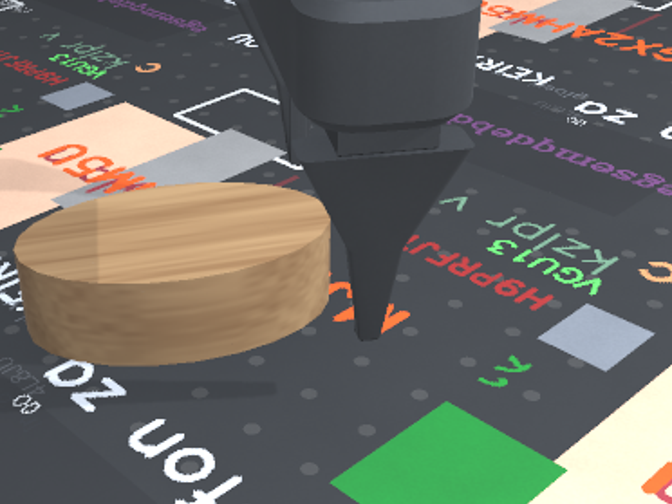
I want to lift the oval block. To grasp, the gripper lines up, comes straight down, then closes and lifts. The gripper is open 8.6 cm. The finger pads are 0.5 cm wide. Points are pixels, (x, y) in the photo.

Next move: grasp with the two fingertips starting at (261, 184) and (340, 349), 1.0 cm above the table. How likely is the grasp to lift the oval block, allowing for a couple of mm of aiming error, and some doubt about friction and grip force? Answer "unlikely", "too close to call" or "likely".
too close to call
